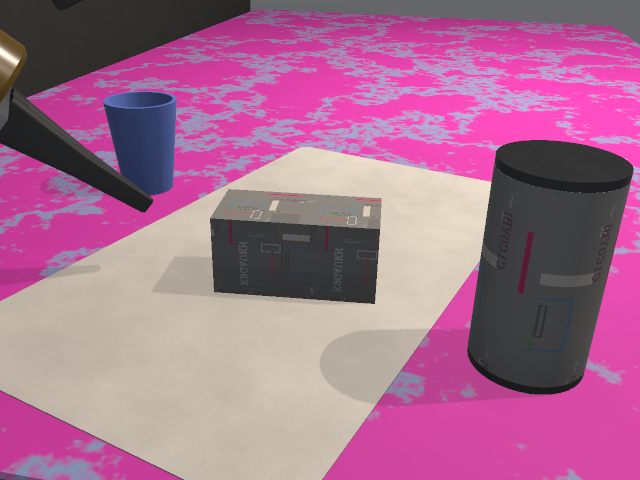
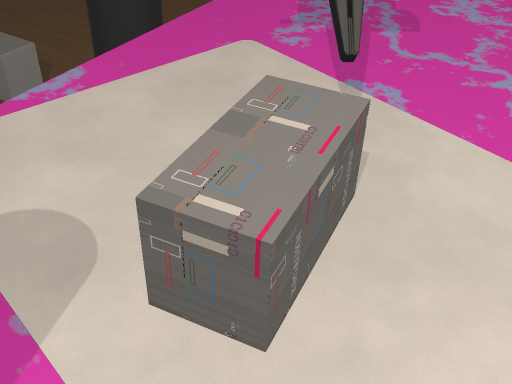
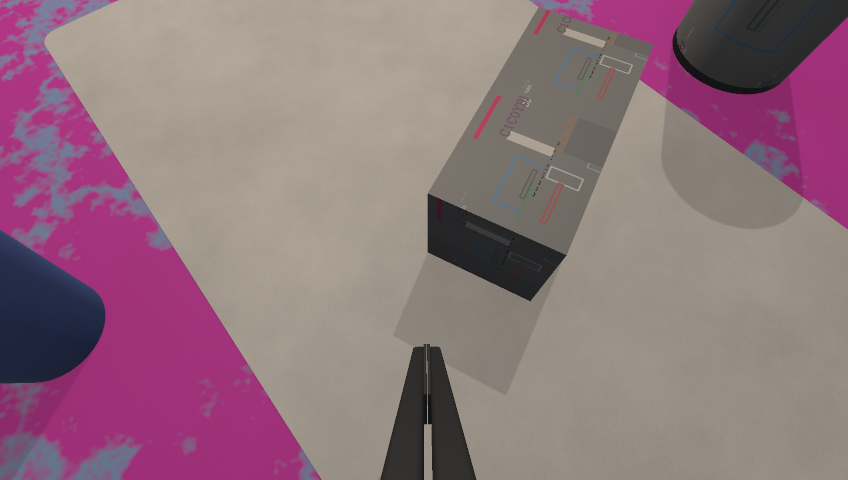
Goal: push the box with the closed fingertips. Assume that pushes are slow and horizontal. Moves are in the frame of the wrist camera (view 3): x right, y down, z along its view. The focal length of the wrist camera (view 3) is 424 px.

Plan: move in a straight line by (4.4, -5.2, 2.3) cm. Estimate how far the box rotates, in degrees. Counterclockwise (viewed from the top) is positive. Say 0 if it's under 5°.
8
